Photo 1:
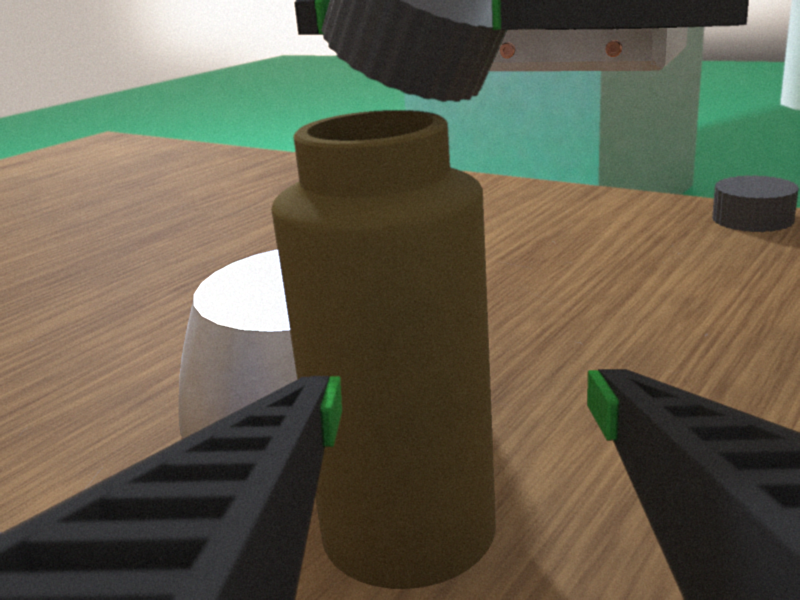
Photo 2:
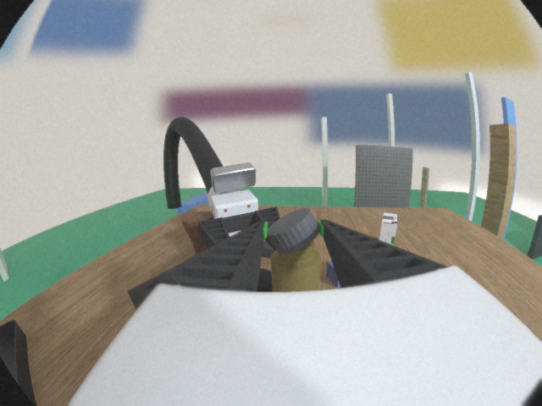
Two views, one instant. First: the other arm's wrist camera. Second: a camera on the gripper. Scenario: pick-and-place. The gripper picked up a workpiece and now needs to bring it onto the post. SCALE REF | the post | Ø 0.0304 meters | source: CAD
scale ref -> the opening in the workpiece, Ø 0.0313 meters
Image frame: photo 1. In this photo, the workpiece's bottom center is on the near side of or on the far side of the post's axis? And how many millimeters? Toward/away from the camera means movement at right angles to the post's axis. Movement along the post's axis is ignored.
Far side, 15.2 mm
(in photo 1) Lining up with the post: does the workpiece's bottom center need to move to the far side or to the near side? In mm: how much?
Near side, 15.2 mm
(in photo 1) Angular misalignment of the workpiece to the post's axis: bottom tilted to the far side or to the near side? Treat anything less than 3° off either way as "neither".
Far side
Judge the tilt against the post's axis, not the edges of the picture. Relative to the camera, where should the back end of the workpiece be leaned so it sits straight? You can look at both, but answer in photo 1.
Away from the camera
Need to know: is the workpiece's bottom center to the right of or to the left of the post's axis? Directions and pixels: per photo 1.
Right
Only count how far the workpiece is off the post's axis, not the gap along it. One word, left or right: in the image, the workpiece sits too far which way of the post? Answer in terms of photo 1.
right
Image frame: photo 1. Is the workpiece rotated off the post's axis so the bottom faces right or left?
Left
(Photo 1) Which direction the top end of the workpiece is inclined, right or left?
It is inclined to the right.
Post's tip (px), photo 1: (370, 125)
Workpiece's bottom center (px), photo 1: (403, 57)
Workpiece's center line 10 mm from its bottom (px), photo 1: (419, 11)
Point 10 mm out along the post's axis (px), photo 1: (365, 73)
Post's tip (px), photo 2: (296, 241)
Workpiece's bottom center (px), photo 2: (298, 239)
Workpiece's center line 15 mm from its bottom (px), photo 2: (288, 222)
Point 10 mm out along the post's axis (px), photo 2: (296, 230)
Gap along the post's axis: 10.4 mm
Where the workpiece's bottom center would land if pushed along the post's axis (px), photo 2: (298, 251)
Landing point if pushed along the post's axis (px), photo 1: (406, 107)
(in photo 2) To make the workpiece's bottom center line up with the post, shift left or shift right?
Left
